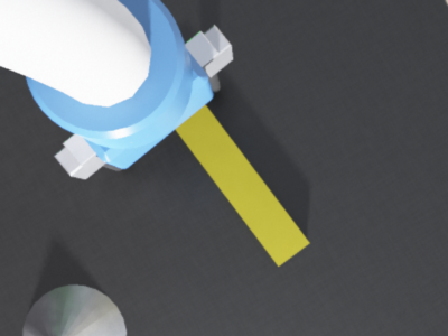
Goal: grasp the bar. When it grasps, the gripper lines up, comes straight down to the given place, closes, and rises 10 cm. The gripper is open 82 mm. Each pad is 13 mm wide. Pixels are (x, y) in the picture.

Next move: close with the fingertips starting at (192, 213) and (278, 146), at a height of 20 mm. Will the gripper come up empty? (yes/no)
no
